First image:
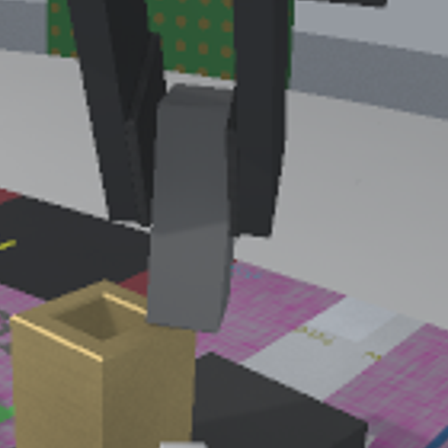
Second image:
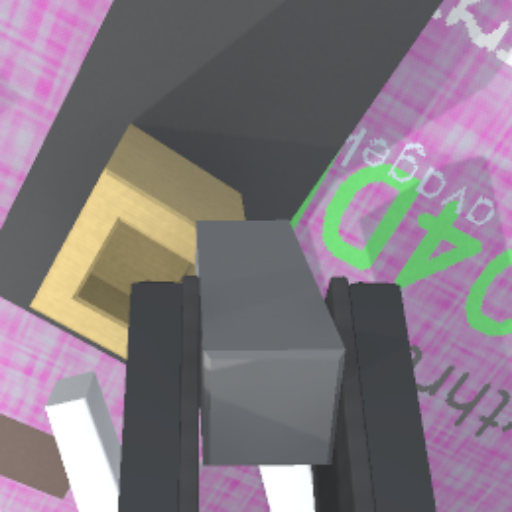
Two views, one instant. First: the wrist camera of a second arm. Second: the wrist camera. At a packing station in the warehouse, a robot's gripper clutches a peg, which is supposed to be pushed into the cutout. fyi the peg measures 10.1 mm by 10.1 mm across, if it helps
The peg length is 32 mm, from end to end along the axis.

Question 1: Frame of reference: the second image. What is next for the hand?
Turn the peg 32° clockwise, as seen from its back end. Move the peg 11.4 mm left and 3.4 mm to the far side. Then guide it straight in.
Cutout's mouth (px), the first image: [103, 315]
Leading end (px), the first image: [188, 314]
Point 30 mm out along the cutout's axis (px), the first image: [105, 107]
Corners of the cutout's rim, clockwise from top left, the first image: [51, 315], [104, 294], [156, 316], [102, 339]
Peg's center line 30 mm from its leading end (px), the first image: [203, 108]
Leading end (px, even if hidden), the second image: [240, 263]
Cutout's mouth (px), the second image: [138, 283]
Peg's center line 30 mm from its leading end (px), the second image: [268, 400]
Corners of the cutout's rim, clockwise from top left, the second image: [120, 221], [201, 270], [154, 341], [76, 297]
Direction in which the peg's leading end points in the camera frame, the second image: [-0.02, -0.51, 0.86]
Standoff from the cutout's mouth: 0.4 mm
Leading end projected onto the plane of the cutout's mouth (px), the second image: [240, 262]
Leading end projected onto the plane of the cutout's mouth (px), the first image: [188, 317]

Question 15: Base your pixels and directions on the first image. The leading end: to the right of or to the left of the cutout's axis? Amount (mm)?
Right, 11.9 mm
